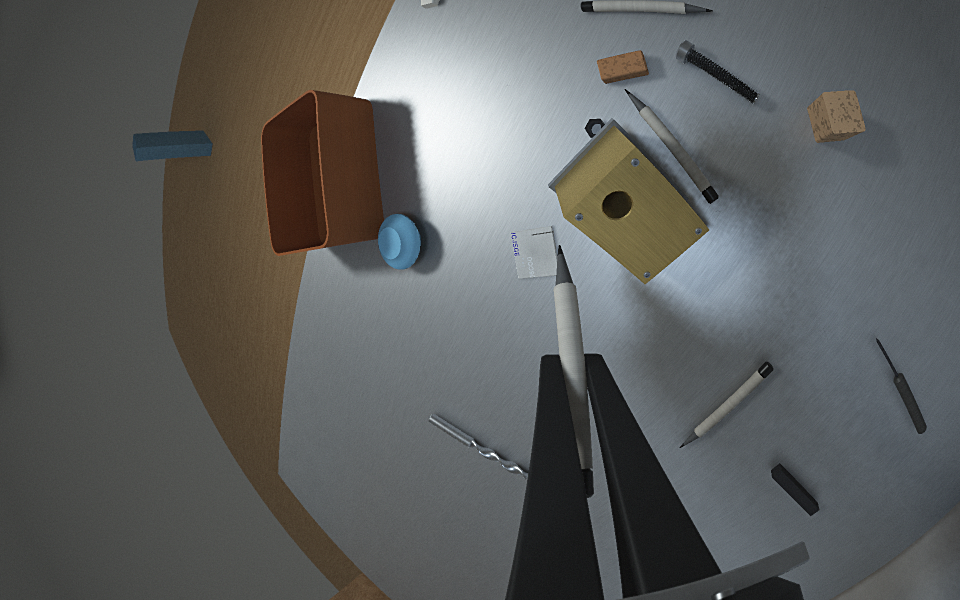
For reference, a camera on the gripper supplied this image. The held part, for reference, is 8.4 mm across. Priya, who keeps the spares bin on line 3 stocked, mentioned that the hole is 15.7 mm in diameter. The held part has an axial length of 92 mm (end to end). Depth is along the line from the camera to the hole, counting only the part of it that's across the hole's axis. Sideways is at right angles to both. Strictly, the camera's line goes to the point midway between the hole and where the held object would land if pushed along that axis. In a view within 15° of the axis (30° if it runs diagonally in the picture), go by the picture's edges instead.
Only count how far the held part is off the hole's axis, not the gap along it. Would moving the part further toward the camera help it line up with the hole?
No
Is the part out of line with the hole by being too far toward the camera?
Yes
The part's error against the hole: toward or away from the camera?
Toward
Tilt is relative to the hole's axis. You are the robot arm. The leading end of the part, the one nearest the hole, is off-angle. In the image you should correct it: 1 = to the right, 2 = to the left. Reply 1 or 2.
2
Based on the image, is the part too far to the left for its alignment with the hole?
Yes
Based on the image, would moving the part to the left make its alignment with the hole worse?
Yes
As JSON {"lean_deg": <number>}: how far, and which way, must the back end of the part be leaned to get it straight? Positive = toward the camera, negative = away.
{"lean_deg": 20}
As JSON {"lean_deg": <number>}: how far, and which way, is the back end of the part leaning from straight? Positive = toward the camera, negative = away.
{"lean_deg": -20}
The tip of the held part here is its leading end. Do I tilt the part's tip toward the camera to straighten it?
No.
